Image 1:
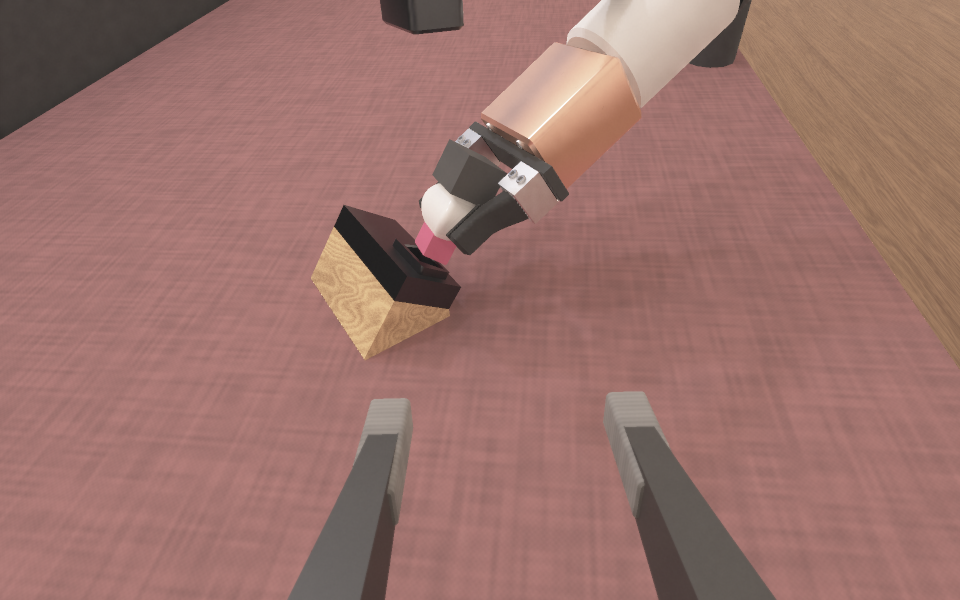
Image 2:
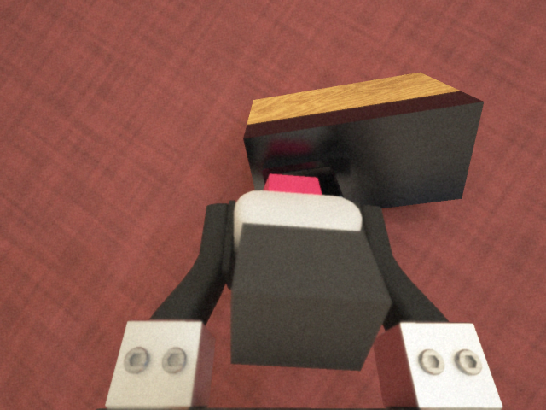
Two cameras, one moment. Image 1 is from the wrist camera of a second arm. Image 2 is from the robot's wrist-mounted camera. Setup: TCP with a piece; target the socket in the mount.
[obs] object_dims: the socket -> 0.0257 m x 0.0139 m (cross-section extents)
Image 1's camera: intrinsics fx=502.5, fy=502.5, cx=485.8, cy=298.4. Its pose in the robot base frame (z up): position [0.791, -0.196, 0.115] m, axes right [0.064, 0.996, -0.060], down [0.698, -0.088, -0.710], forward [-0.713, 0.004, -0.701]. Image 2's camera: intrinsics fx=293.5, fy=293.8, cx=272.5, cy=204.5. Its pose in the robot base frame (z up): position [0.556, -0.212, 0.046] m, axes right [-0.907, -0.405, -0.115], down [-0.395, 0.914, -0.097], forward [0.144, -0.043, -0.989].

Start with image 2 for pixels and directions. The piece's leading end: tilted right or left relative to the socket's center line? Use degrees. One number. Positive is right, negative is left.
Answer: -0.3
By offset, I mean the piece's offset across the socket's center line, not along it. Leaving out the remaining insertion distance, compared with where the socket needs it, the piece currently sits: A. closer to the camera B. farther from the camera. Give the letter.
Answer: A
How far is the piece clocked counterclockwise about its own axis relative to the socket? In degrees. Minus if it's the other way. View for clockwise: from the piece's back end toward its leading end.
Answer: -13.9
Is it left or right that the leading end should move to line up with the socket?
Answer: Right
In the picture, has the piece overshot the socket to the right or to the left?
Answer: It has overshot to the left.
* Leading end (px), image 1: (429, 252)
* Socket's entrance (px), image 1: (422, 255)
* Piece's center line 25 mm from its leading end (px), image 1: (448, 213)
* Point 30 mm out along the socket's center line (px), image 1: (446, 209)
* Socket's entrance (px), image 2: (307, 186)
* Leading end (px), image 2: (291, 190)
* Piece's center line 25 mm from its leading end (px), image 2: (294, 232)
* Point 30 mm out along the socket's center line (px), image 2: (315, 235)
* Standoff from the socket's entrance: 5 mm
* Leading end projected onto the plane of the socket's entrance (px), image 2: (290, 184)
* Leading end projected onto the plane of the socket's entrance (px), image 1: (424, 260)
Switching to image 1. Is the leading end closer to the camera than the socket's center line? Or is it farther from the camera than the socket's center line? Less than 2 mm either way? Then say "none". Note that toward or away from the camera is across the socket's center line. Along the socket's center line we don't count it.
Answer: Closer
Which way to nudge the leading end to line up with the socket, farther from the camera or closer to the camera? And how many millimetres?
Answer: 6 mm farther
